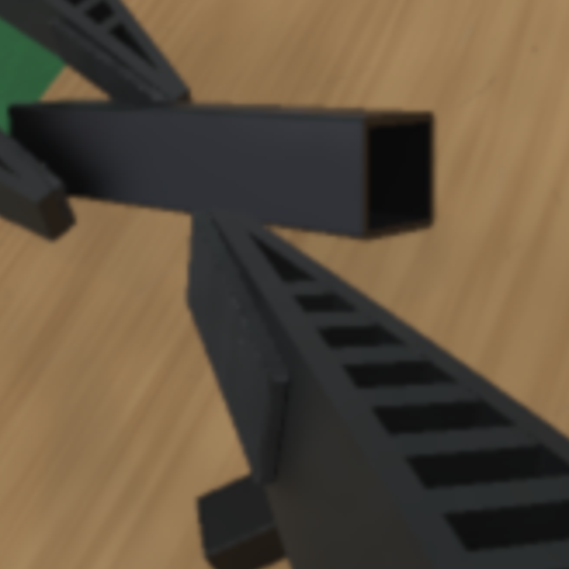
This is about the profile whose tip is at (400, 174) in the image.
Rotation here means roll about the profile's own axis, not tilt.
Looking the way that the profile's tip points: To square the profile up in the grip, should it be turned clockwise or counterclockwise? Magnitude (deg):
clockwise, 32 degrees

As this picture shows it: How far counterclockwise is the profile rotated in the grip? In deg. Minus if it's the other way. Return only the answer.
-32

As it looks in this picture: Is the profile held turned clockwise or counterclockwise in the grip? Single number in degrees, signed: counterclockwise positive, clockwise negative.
-32

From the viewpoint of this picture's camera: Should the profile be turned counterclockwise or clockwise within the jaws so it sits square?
counterclockwise
